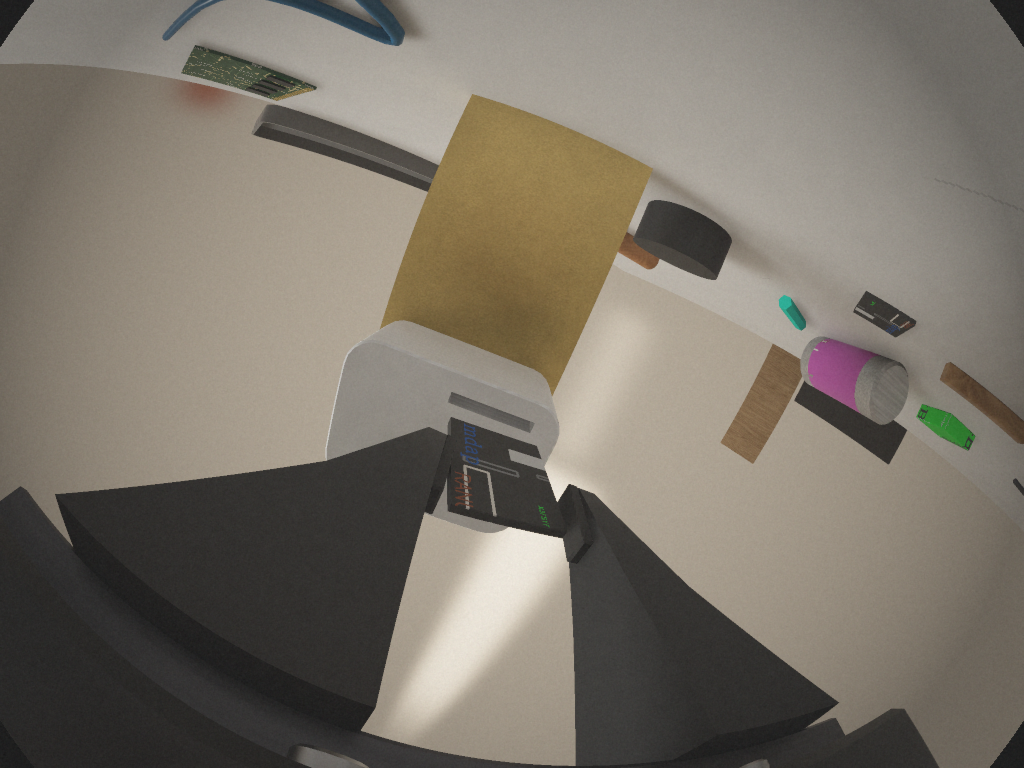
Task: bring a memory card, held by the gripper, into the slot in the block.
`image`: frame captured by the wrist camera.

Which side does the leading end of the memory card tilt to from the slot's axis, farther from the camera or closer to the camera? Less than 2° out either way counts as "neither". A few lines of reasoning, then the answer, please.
Leading end at (493, 434)
30 mm back along its center line: (509, 516)
If it were straight, that would be at (486, 507)
The difference has a component of 7.8 px farther from the camera
At about 4.13 px/mm, that's 7.8 / 4.13 = 1.9 mm
Its back end leans asin(1.9 / 30) = 4° that way, so its leading end points closer to the camera
Final answer: closer
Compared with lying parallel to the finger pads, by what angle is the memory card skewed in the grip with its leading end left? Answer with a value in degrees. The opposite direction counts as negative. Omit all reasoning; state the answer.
+9
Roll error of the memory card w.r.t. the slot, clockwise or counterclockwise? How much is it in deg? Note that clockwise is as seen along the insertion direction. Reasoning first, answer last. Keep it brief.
Across its leading end, its midline runs from (449, 419) to (534, 448)
Matched to the slot, that would run from (448, 421) to (535, 446)
So it's rolled about 3° clockwise
Final answer: clockwise, 3°
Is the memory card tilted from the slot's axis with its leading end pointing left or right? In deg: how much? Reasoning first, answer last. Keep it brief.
Leading end at (493, 434)
30 mm back along its center line: (509, 516)
If it were straight, that would be at (486, 507)
The difference has a component of 24.1 px right
At about 5.37 px/mm, that's 24.1 / 5.37 = 4.5 mm
Its back end leans asin(4.5 / 30) = 9° that way, so its leading end points left
Final answer: left, 9°
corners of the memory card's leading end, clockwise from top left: (450, 416), (536, 445), (533, 451), (447, 423)
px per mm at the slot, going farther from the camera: 3.2
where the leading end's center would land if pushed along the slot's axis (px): (495, 414)
